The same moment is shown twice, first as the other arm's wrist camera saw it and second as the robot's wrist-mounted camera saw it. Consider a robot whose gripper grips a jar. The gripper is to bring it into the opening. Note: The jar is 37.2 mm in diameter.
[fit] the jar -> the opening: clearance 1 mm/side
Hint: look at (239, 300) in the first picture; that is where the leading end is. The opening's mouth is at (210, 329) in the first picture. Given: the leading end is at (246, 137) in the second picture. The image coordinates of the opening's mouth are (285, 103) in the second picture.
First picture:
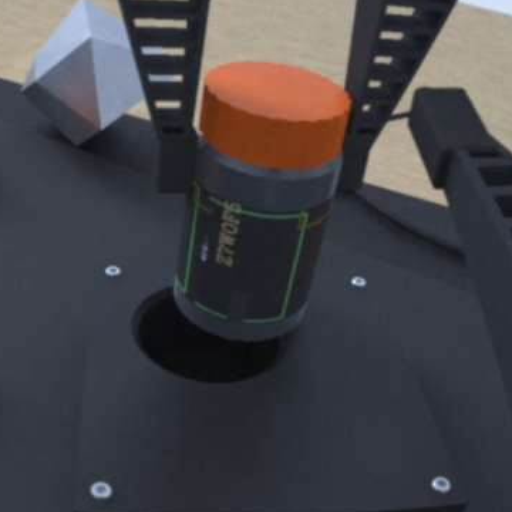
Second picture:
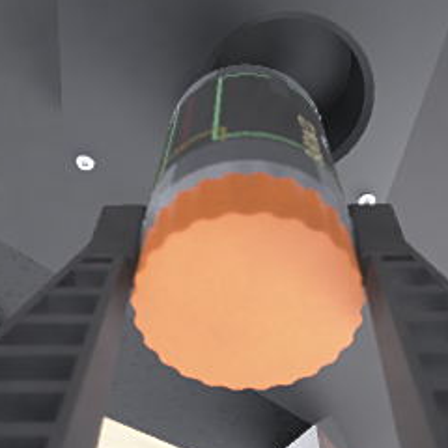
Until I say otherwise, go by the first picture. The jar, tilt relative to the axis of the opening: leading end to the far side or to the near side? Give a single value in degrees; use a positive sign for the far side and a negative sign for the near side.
3
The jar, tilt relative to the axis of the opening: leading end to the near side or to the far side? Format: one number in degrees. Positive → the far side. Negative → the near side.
3
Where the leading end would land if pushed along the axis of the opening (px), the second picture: (246, 131)
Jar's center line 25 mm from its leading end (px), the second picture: (246, 186)
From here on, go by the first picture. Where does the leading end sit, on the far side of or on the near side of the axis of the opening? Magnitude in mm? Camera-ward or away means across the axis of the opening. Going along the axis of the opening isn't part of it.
10.4 mm to the far side
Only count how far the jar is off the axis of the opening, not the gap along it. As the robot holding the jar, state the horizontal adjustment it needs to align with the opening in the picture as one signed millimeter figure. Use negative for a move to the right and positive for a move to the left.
+6.6 mm
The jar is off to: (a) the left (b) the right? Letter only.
b
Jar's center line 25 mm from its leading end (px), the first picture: (252, 228)
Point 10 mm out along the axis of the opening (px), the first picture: (214, 300)
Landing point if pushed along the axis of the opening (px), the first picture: (237, 310)
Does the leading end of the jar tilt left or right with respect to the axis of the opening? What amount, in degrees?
1° left
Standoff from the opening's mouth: 3.4 mm
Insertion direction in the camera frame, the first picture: [-0.10, 0.90, 0.42]
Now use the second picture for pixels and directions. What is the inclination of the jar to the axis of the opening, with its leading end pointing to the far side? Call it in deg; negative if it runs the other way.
3
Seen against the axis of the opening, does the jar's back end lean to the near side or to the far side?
Near side
